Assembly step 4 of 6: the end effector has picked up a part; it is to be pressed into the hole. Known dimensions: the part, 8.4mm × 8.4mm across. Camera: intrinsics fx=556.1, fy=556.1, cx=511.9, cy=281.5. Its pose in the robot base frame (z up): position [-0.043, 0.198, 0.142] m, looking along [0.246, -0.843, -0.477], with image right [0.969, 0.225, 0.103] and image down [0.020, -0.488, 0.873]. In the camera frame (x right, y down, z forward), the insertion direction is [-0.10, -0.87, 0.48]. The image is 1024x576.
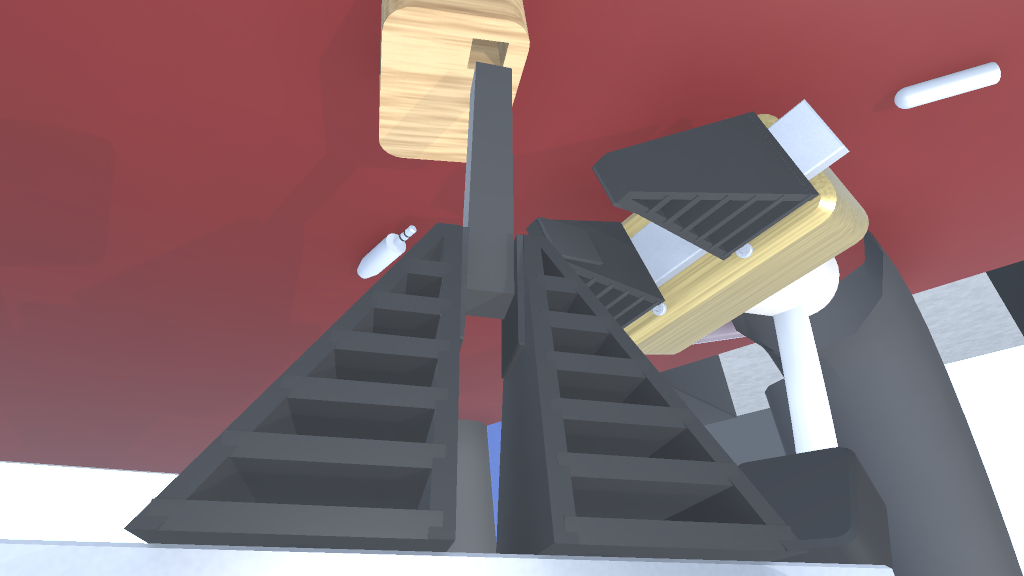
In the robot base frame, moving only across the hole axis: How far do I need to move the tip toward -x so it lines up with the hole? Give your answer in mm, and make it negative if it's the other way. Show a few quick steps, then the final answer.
Move to the right ≈ 0.0 mm, along [0.96, 0.29, 0.00]
Move away from the viewer ≈ -0.1 mm, along [0.29, -0.96, 0.00]
x: 0.0 × 0.96 + -0.1 × 0.29 = 0.0 mm
=> 0.0
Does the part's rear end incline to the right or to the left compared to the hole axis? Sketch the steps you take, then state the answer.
Tip at (490, 80)
50 mm back along its center line: (486, 244)
If it were straight, that would be at (512, 258)
The difference has a component of 23.0 px to the left
At about 5.22 px/mm, that's 23.0 / 5.22 = 4.4 mm
Its rear end leans asin(4.4 / 50) = 5° that way, so its tip points to the right
=> Left
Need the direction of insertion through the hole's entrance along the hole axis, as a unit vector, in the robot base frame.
[0.00, 0.00, -1.00]
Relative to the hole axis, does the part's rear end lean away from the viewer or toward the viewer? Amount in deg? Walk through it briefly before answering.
If it were straight, the part would be seen about 41° from end-on
It's seen about 35° from end-on
Its rear end leans 41 - 35 = 6° toward the viewer, so its tip points away from the viewer
=> 6 deg toward
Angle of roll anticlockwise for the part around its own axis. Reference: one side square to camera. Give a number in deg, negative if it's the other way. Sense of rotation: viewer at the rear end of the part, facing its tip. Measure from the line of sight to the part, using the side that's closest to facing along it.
-10
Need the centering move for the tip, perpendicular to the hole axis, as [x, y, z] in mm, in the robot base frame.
[0.0, 0.0, 0.0]
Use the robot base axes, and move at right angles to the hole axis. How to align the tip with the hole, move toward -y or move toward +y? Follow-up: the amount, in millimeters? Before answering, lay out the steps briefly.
Move to the right ≈ 0.0 mm, along [0.96, 0.29, 0.00]
Move away from the viewer ≈ -0.1 mm, along [0.29, -0.96, 0.00]
y: 0.0 × 0.29 + -0.1 × -0.96 = 0.1 mm
=> 0.1 mm +y
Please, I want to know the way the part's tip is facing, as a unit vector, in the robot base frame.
[0.12, -0.08, -0.99]
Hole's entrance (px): (487, 55)
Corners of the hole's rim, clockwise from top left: (472, 38), (509, 42), (501, 72), (467, 68)
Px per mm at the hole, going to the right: 4.1
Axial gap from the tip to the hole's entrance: 8.5 mm
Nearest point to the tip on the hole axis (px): (490, 80)
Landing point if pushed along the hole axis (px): (487, 56)
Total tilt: 8 deg
